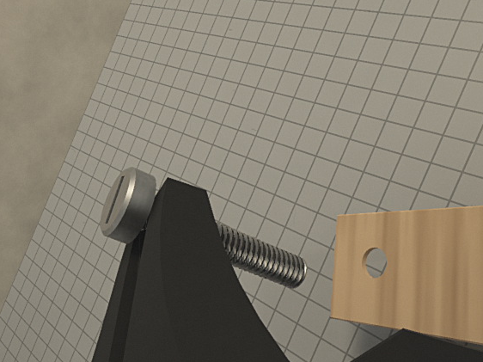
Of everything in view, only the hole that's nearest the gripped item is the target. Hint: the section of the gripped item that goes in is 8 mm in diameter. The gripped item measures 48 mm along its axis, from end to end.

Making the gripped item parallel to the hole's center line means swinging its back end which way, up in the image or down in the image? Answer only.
Down
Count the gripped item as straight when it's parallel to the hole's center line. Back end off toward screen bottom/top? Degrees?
Toward screen top, 10.2°
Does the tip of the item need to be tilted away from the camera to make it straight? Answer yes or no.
yes
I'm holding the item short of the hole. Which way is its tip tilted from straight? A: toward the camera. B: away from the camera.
A
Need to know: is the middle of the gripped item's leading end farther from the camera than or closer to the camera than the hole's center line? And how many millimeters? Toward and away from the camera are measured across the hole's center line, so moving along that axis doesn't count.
Closer, 5 mm
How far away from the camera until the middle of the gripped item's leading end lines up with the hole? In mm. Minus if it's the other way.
5
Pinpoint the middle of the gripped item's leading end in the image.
[296, 273]
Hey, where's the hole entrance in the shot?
[373, 262]
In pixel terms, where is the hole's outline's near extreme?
[386, 264]
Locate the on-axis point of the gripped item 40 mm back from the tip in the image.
[148, 213]
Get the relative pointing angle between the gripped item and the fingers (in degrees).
91.1 degrees
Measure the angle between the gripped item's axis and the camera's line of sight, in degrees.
53.5 degrees
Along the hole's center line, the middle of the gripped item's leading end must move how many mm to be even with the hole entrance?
31 mm
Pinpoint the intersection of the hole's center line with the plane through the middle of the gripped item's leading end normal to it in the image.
[285, 245]
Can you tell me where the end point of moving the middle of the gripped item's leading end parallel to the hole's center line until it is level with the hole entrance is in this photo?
[387, 288]
